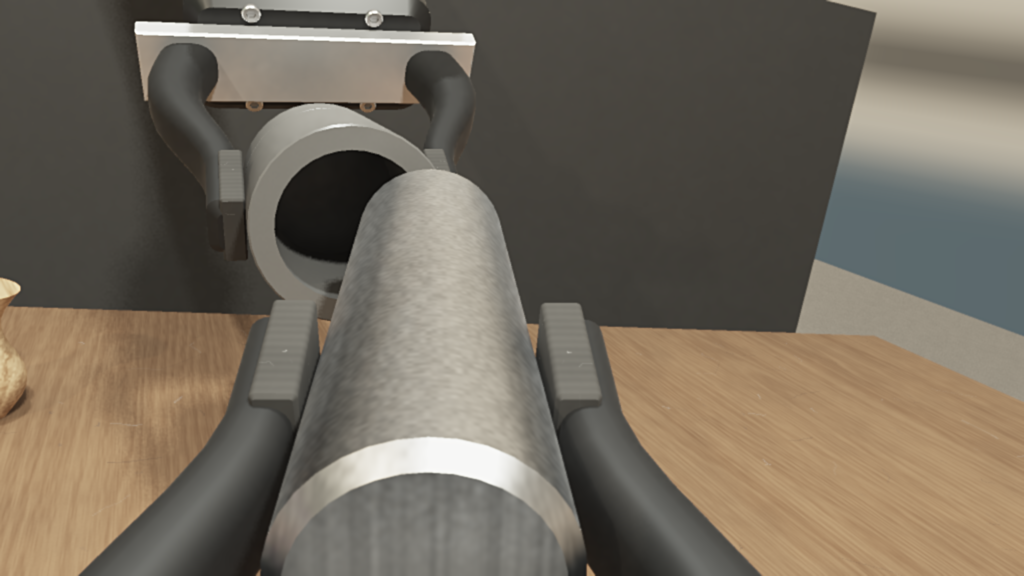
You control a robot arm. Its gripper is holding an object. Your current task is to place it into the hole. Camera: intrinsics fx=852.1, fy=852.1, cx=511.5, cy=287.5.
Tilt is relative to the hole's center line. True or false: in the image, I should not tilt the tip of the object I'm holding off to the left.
False
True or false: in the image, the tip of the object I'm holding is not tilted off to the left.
True
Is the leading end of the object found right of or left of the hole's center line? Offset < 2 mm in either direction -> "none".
right
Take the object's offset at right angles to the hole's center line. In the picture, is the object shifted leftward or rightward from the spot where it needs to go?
It's shifted rightward.
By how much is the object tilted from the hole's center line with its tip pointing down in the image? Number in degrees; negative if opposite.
-4
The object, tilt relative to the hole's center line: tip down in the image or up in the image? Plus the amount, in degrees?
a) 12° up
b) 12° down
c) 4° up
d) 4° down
c
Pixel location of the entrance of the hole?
(353, 226)
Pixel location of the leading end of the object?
(430, 236)
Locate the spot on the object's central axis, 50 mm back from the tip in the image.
(429, 331)
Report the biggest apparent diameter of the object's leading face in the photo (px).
122 px
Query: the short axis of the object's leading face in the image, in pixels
116 px
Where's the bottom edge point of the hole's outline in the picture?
(357, 300)
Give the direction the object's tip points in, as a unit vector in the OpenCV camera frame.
[-0.09, -0.34, 0.93]
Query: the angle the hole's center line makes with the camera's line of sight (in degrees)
14°
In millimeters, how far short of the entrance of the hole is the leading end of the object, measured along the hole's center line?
Hard to tell when looking along the axis: about 8 to 28 mm. A look from the side would help.
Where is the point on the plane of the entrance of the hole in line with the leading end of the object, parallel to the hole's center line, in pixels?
(418, 225)
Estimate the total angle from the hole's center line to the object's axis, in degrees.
13°
